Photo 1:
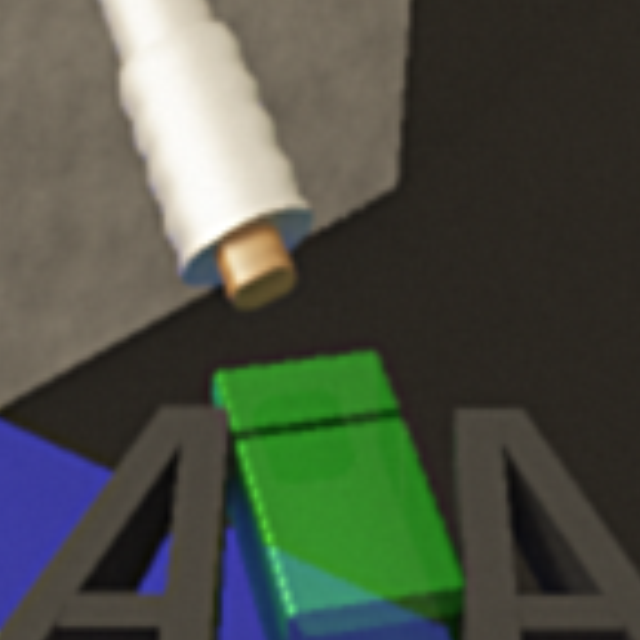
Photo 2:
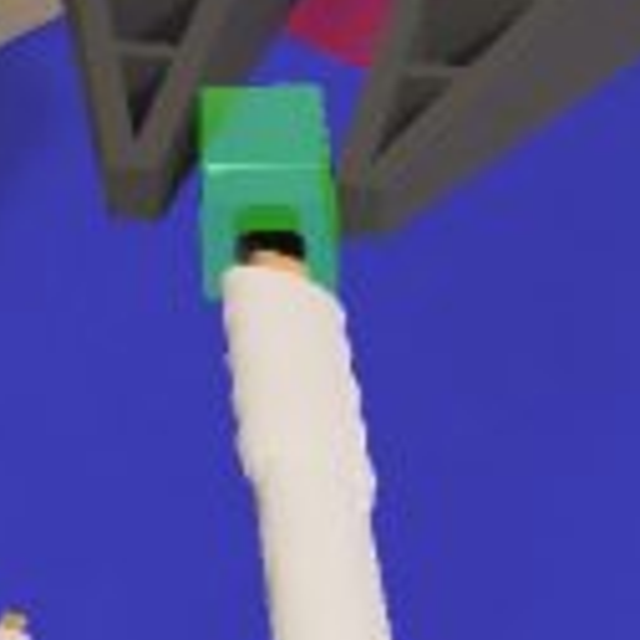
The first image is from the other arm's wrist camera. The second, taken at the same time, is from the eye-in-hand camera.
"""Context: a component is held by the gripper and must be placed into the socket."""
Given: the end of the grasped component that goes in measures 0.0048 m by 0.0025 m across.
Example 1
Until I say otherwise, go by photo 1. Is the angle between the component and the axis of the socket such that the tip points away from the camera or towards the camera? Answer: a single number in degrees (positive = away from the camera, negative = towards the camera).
1
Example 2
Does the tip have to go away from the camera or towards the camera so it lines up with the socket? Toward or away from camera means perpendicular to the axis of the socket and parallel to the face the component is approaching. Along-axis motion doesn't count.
away
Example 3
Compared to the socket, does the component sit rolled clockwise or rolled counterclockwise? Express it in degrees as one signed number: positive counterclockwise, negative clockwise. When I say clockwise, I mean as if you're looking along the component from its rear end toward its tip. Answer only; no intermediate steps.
-24
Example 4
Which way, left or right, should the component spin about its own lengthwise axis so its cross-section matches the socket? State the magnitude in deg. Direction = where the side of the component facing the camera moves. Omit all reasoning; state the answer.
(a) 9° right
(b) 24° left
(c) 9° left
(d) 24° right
d
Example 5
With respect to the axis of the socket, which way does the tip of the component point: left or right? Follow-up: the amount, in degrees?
right, 1°
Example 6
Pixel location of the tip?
[263, 288]
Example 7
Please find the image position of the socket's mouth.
[297, 414]
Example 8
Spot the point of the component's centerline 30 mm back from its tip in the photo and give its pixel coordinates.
[179, 69]
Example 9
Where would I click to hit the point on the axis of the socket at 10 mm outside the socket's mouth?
[267, 325]
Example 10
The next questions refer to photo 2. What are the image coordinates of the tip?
[277, 268]
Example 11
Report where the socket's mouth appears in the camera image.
[269, 250]
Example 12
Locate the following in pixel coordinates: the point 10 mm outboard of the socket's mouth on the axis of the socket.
[275, 308]
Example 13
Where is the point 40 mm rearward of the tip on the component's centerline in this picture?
[318, 546]
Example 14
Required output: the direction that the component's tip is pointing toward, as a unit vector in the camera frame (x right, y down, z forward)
[-0.14, -0.50, 0.85]
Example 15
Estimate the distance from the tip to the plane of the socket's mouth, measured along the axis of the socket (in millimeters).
10 mm
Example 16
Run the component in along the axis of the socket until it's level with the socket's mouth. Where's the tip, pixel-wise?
[272, 212]
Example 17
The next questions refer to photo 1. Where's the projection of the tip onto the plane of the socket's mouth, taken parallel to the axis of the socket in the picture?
[293, 374]
